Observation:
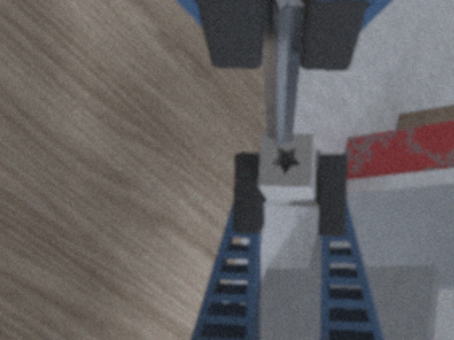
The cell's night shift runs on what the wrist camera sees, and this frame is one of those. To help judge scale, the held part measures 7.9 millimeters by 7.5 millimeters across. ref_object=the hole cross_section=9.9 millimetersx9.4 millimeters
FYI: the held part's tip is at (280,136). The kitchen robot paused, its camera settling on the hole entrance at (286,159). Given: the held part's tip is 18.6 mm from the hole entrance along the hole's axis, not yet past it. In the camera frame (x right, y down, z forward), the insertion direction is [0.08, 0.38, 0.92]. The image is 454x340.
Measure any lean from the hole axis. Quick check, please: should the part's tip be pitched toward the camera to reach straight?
Yes

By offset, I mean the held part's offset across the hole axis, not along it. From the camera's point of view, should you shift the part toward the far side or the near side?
The near side

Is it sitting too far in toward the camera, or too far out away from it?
Too far out away from it

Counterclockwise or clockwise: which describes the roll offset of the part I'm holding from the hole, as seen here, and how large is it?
Clockwise, 10.5°.

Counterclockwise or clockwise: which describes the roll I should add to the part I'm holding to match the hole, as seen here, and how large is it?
Counterclockwise, 10.5°.

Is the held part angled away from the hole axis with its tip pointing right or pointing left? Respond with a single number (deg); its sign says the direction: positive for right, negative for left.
-5.7

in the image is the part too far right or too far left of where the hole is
too far right

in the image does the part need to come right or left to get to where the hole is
left
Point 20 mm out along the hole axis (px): (279,142)
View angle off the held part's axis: 16.3 degrees
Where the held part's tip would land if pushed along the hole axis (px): (286,152)
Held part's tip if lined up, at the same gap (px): (280,143)
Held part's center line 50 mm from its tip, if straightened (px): (257,71)
